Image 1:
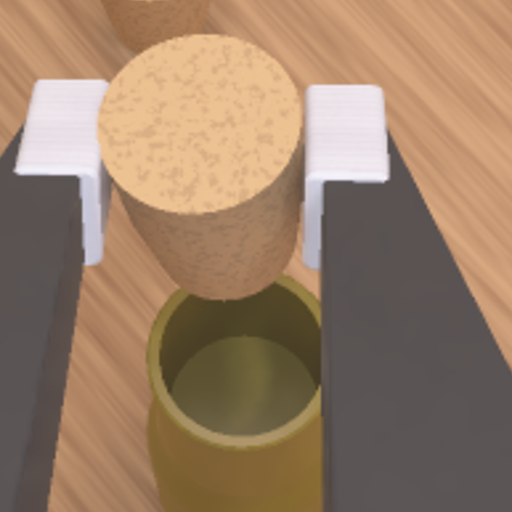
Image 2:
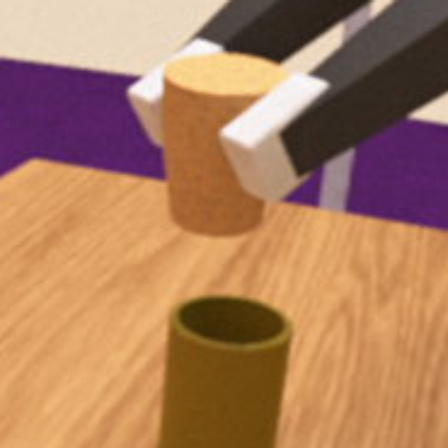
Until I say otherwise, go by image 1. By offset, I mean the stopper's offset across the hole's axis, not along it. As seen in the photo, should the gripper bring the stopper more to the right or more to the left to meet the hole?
It should bring it more to the right.
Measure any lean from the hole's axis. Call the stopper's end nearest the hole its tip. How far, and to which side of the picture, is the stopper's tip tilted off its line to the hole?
5° to the right
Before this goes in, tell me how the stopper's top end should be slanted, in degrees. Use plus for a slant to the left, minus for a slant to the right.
-5°
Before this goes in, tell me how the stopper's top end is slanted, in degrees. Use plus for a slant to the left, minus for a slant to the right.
+5°
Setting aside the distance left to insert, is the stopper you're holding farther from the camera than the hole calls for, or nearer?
Farther
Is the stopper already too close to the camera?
No
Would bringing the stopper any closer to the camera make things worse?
No
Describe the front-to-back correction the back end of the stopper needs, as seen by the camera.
Leaning toward the camera
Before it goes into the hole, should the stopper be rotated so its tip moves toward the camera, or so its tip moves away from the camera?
It should be rotated so its tip moves away from the camera.
